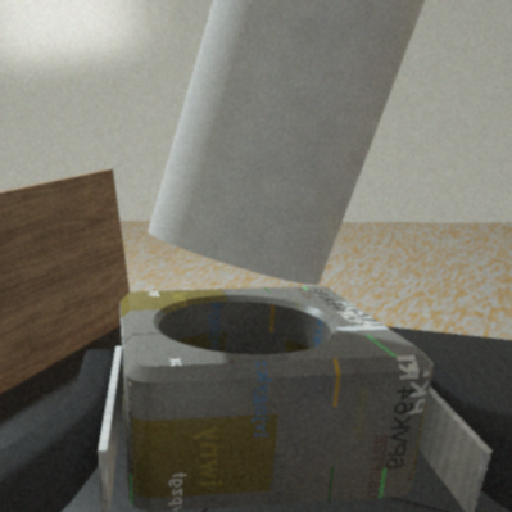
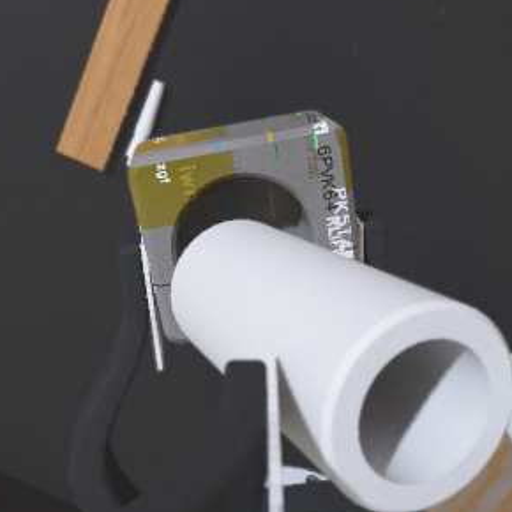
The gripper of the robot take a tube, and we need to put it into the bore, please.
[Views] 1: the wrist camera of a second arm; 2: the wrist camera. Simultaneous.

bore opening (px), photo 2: (245, 246)
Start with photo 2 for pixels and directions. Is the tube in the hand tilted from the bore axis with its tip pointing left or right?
left
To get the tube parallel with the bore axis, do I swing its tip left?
no
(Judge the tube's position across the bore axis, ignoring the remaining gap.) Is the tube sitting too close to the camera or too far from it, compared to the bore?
Too far
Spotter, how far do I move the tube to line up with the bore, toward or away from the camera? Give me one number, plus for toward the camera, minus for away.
+5.4 mm
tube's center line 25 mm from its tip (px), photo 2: (278, 315)
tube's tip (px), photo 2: (238, 289)
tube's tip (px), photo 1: (232, 255)
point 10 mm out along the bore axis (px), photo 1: (245, 276)
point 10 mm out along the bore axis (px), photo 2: (249, 257)
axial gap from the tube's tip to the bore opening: 15.8 mm
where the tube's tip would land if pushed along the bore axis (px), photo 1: (229, 329)
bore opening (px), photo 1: (243, 320)
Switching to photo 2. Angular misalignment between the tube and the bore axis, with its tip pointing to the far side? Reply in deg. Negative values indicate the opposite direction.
1
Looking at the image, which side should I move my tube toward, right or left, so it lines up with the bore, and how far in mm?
Right, 4.8 mm
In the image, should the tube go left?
No
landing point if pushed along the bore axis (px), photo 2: (233, 269)
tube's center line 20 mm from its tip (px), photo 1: (265, 155)
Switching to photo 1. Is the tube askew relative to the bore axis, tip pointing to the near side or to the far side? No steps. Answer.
near side
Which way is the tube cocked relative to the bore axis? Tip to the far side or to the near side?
near side
